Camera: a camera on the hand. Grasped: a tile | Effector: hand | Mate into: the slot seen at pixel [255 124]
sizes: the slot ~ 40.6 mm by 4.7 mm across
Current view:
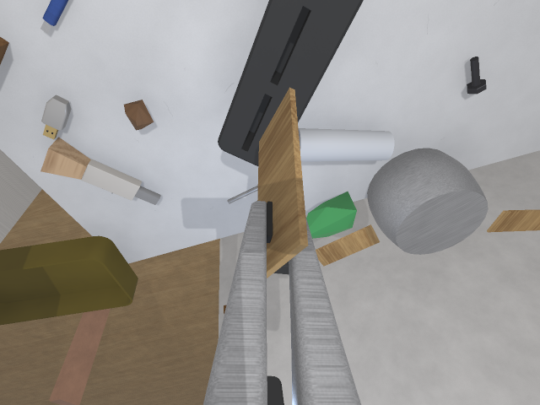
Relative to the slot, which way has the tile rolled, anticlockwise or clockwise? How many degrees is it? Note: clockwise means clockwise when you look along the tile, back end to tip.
clockwise, 1 degree
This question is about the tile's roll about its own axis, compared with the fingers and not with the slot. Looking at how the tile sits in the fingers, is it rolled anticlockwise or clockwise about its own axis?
clockwise
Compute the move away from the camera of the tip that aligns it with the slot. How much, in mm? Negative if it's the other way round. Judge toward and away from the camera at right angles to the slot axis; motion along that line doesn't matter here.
18.2
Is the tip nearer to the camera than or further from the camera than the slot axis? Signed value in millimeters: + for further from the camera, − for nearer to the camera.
-18.2
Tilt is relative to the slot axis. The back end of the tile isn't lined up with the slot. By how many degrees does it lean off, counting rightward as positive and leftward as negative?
+11°
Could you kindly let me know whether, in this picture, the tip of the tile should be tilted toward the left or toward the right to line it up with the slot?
The tip should be tilted toward the right.
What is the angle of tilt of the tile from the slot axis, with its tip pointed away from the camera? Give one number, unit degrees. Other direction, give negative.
-18
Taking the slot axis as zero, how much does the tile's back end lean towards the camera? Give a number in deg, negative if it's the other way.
-18
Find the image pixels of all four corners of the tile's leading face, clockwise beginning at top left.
(289, 87), (294, 89), (263, 143), (259, 141)
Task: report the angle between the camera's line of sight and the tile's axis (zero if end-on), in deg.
39 degrees
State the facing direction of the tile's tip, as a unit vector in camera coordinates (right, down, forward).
[0.00, -0.83, 0.56]
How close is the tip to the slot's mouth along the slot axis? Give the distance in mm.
27.4 mm
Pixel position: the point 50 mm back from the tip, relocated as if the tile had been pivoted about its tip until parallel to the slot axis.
(265, 160)
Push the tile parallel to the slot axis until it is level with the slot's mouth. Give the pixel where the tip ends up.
(278, 102)
